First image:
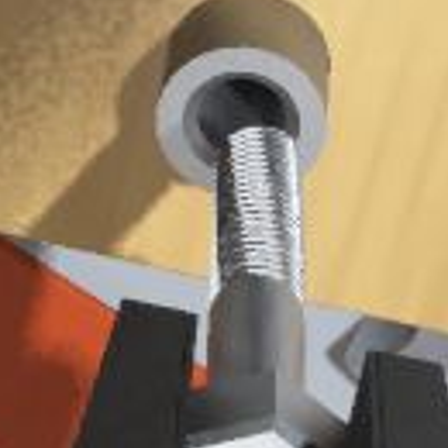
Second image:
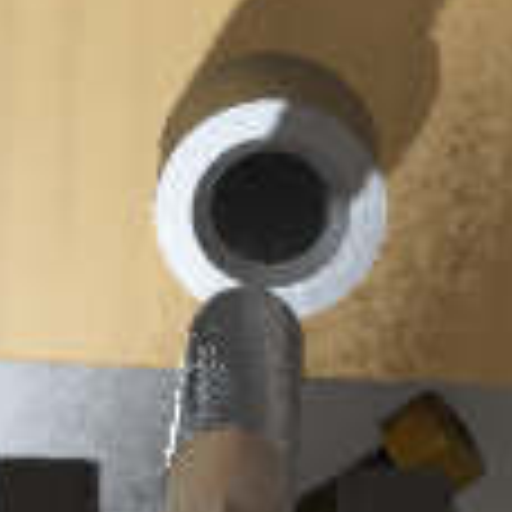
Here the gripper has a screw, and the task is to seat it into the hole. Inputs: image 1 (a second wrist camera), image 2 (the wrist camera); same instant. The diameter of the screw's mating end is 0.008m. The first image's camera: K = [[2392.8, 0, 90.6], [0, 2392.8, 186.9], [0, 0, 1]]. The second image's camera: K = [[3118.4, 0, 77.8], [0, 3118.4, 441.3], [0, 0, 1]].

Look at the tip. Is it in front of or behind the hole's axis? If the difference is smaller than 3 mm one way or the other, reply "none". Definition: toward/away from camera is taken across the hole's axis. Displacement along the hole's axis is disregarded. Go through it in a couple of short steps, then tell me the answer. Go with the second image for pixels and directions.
The second image: tip at [246, 338], hole at [270, 213]
The first image: tip at [259, 161], hole at [241, 124]
Let g be the gap along the axis, d the offset away from the second image's camera, and s the offset to the right in the second image
s ≈ -1.9 mm
In the second image it looks 8.4 mm out along the axis: 0.31 g + 0.95 d + 0.01 s = 8.4
In the first image it looks 3.2 mm out along the axis: 0.47 g - 0.88 d - 0.04 s = 3.2
Solving: g = 14.4 mm, d = 4.2 mm
Answer: behind
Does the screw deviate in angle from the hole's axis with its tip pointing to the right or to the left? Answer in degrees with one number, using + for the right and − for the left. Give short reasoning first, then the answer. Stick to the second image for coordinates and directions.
Tip at [246, 338]
20 mm back along its center line: [234, 449]
If it were straight, that would be at [246, 450]
The difference has a component of 12.4 px to the left
At about 16.24 px/mm, that's 12.4 / 16.24 = 0.8 mm
Its back end leans asin(0.8 / 20) = 2° that way, so its tip points to the right
Answer: +2
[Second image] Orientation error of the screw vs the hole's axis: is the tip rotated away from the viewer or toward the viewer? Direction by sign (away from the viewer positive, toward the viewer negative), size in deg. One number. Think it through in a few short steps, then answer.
If it were straight, the screw would be seen about 20° from end-on
It's seen about 20° from end-on
Its back end leans 20 - 20 = 0°
Answer: 0
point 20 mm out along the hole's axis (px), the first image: [229, 227]
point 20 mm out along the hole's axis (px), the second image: [273, 307]
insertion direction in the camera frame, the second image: [0.05, -0.38, 0.93]
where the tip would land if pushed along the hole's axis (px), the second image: [245, 268]
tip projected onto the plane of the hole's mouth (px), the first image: [266, 89]
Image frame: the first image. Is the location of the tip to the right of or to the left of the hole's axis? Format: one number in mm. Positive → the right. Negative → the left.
+2.1
